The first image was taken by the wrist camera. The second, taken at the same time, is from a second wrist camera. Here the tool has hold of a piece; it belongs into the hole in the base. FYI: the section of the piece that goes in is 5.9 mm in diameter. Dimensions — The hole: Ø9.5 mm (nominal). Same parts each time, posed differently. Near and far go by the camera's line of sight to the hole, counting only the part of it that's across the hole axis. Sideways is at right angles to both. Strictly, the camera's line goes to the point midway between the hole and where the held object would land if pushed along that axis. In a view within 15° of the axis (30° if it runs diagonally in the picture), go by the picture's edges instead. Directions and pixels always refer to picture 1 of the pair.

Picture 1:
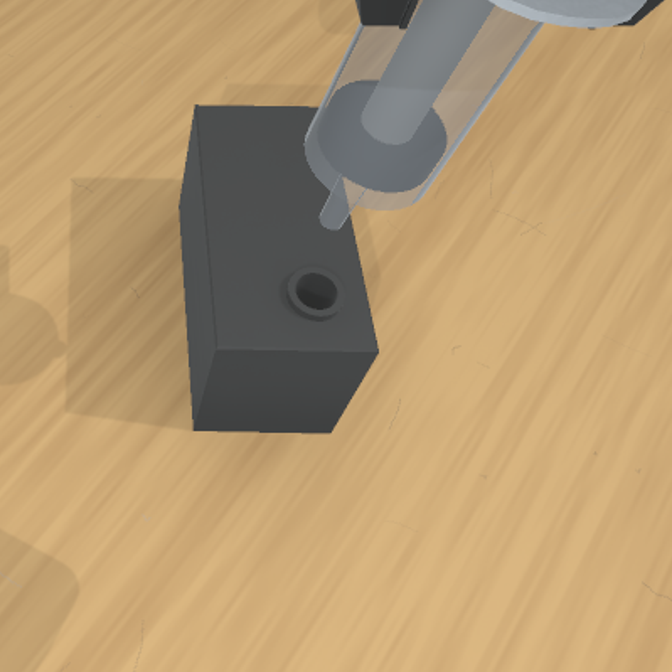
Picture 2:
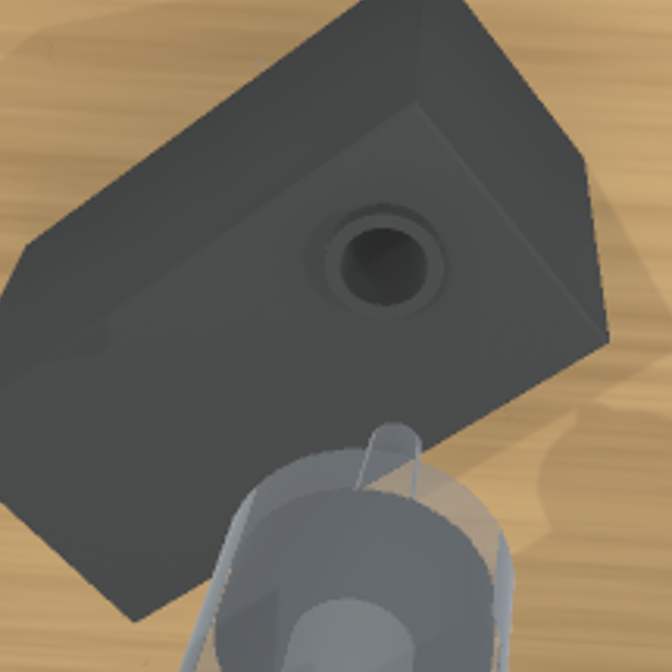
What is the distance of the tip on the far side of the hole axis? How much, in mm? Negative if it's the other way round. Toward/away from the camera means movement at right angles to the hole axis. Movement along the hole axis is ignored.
-1.9
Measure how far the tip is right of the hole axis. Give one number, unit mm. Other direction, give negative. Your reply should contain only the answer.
-2.8
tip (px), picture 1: (330, 220)
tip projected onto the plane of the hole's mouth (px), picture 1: (302, 292)

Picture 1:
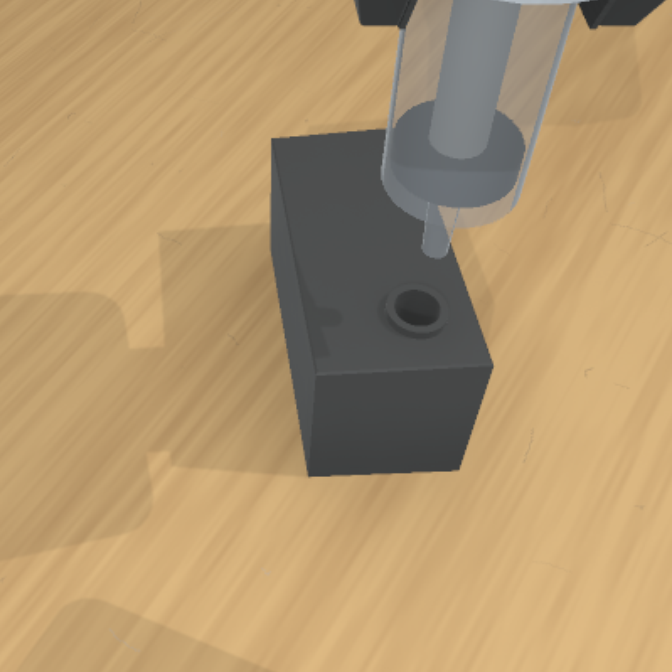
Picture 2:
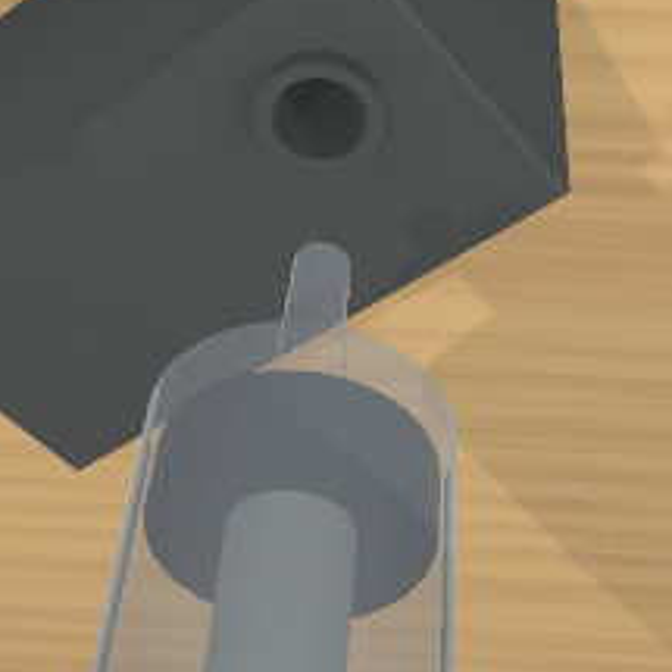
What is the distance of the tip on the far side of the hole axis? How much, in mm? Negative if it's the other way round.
-2.4
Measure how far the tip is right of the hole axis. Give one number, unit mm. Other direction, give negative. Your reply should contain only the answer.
1.0
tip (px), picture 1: (434, 248)
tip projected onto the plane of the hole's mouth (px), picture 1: (420, 317)

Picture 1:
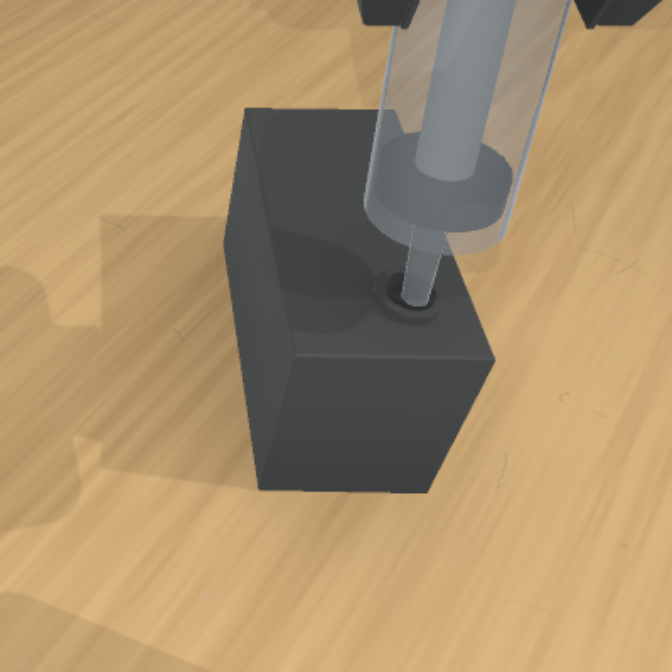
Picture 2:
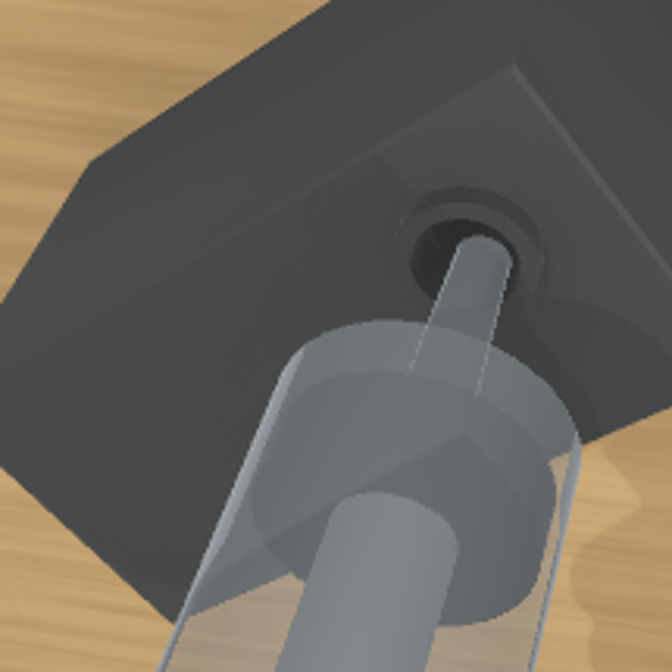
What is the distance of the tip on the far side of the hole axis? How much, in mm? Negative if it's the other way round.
-1.8
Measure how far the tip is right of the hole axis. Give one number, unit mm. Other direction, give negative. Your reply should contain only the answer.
1.1
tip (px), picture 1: (414, 298)
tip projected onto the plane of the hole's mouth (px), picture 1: (414, 299)

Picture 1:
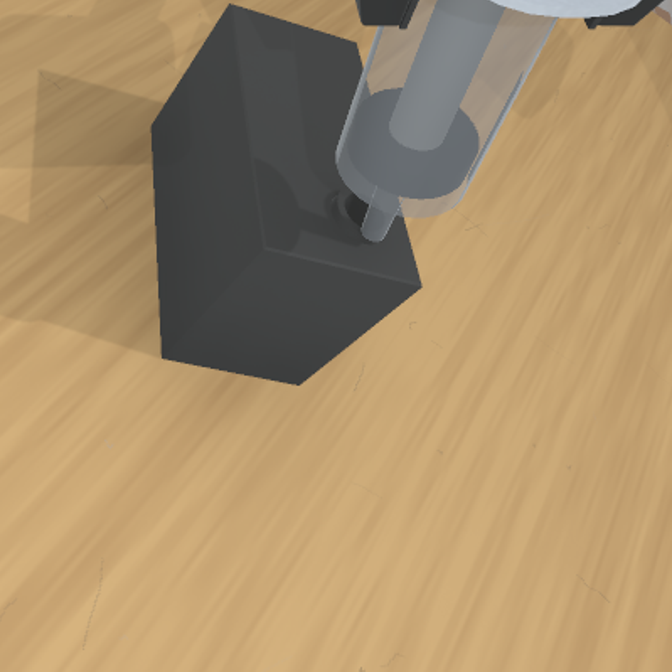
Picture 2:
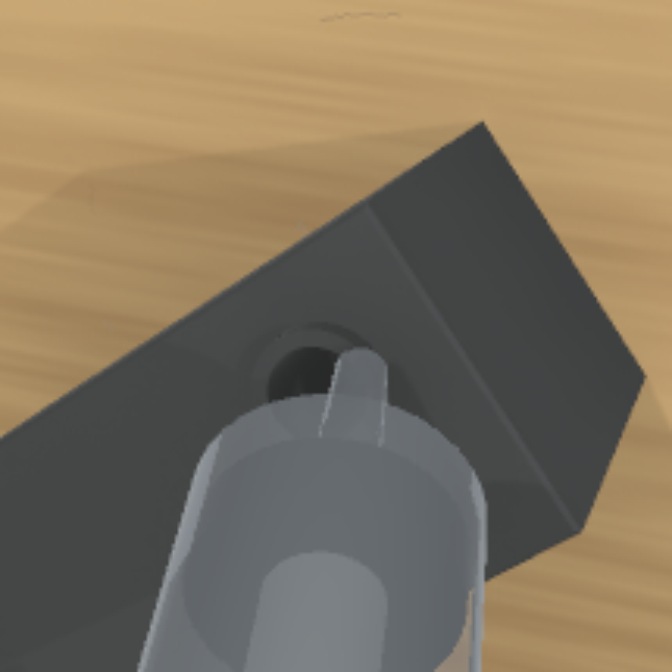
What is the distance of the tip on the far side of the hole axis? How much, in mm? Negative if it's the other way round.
-4.1
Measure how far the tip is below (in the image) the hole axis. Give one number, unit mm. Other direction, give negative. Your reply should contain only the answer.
4.0
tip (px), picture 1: (372, 232)
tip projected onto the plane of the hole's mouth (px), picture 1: (370, 234)

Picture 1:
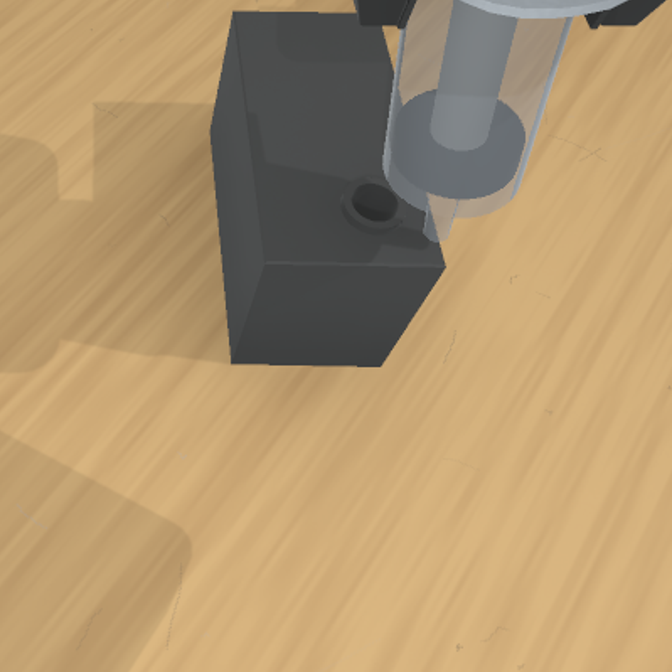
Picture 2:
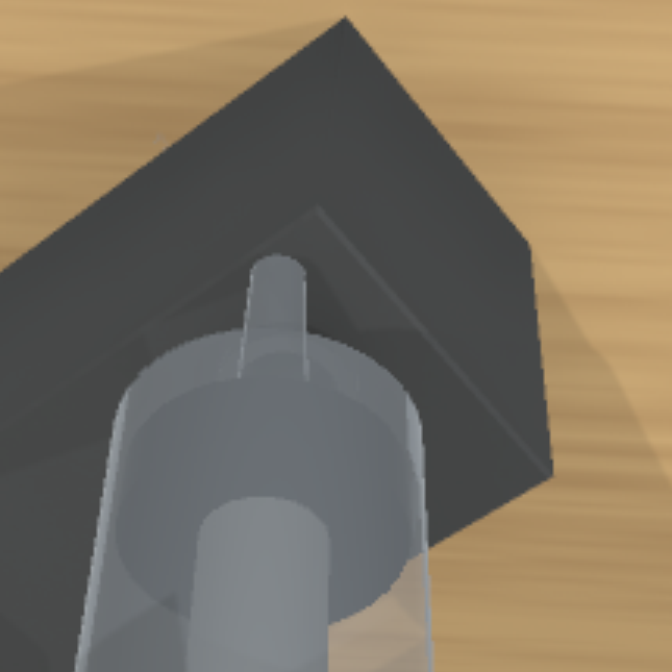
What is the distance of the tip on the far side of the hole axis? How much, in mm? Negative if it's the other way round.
-0.9
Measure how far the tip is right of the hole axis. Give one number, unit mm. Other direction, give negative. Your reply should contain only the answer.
13.0
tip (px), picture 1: (436, 232)
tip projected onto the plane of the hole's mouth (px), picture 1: (434, 235)
